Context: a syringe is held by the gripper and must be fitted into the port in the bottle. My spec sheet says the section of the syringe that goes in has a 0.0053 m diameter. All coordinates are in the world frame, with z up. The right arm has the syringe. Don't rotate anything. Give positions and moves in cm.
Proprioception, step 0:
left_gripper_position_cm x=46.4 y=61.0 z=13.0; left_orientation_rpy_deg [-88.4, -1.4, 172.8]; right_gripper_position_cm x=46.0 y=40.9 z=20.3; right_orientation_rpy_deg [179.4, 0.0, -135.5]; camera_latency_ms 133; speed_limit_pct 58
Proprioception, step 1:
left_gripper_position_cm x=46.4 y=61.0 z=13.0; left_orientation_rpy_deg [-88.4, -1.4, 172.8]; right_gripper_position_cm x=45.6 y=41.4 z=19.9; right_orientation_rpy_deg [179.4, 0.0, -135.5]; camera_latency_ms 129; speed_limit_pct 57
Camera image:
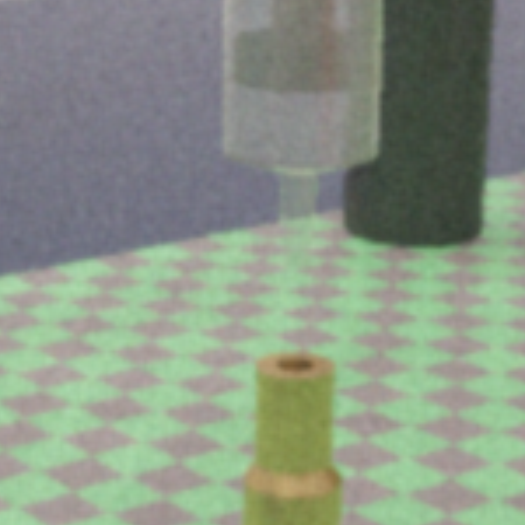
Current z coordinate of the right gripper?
19.9
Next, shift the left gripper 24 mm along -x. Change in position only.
x=-2.4 y=0.0 z=0.0
